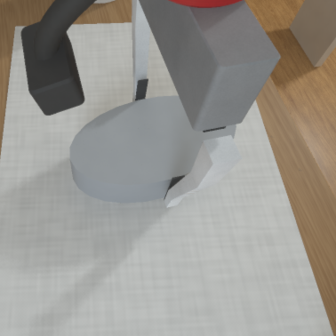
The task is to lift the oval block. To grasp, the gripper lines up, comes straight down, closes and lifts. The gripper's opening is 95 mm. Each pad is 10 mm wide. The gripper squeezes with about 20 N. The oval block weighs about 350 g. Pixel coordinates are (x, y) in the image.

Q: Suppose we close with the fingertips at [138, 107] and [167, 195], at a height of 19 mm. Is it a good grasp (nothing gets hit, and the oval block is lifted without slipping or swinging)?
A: Yes.
